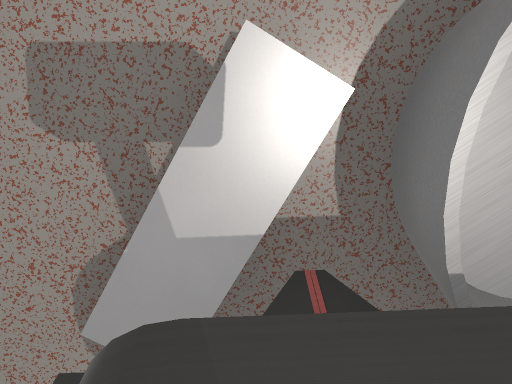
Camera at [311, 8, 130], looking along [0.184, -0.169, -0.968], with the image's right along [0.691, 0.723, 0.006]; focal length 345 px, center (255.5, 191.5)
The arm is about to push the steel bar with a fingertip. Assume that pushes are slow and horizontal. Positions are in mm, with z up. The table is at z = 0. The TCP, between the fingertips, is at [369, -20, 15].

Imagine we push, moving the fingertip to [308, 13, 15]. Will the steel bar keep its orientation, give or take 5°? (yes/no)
no

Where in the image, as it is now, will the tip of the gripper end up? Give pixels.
[259, 85]

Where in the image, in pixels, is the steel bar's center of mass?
[208, 213]
